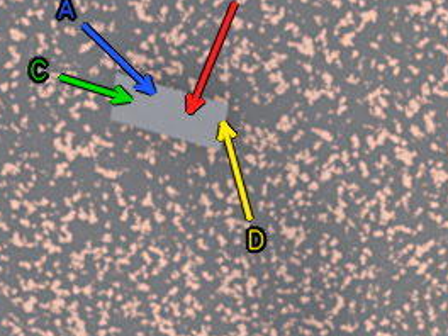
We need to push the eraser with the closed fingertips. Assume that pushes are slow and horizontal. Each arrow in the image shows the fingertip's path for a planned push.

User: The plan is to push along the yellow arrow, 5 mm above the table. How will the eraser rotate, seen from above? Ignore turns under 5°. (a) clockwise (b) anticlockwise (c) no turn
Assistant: b

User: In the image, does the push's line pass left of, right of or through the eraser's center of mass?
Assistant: Right of it

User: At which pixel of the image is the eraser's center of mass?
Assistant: [172, 113]

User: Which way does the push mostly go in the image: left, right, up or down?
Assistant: up

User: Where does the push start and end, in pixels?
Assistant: From [249, 218] to [223, 123]
